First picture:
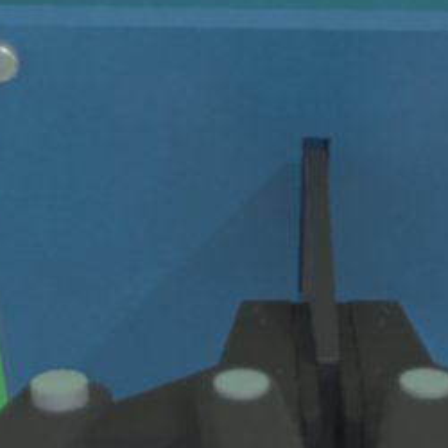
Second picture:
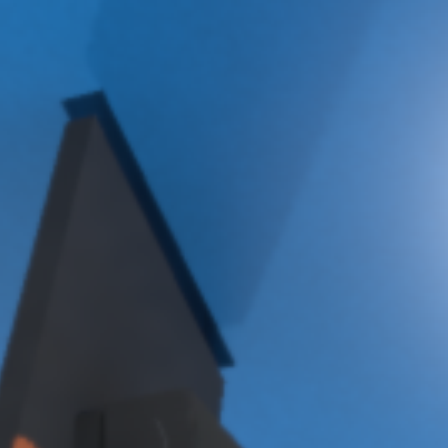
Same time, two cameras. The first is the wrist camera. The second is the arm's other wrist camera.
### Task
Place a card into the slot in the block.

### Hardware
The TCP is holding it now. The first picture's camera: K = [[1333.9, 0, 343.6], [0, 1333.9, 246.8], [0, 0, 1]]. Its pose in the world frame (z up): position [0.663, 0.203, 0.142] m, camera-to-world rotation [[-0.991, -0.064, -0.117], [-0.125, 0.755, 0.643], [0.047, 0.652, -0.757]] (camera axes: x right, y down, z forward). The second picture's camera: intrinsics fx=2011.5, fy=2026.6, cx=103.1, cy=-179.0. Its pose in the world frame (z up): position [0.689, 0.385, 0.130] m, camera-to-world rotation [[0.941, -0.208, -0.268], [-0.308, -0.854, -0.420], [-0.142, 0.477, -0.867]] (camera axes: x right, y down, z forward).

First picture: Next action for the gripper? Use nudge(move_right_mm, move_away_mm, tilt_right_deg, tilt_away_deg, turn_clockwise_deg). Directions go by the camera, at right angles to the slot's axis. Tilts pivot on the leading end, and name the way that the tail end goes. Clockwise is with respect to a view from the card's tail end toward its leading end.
nudge(0.0, 0.0, 0, 0, 0)
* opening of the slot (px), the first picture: [312, 224]
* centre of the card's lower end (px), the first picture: [313, 234]
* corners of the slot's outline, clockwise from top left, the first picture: [302, 137], [330, 137], [322, 303], [297, 303]
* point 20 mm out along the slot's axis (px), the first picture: [318, 346]
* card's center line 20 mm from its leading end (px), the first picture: [319, 358]
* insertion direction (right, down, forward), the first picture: [-0.05, -0.65, 0.76]
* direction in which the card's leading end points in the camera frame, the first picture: [-0.05, -0.65, 0.76]
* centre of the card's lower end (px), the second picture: [148, 254]
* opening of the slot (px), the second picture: [151, 237]
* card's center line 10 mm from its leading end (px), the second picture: [128, 358]
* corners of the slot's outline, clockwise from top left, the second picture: [60, 100], [102, 89], [236, 365], [196, 374]
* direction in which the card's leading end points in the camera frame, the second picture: [0.14, -0.48, 0.87]
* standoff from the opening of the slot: 1.7 mm
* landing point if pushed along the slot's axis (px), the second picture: [151, 237]
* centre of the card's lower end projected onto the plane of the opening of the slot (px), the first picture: [312, 224]
